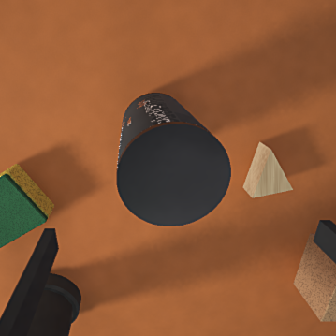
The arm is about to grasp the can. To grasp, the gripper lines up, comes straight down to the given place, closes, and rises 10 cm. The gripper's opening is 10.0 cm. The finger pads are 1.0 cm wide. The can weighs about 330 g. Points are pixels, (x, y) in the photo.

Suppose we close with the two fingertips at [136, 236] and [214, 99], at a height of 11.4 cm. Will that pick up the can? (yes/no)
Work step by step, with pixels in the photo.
Way in: clear.
The fingers overlap it by 0.8 cm from their tips.
Width at the pads: 6.5 cm
Once gripped, the pads press on it head-on.
Weight: about 330 g
Center of mass: [161, 144], 0.1 cm horizontally from the middle of where it's gripped
The pads can hold that.
Answer: yes
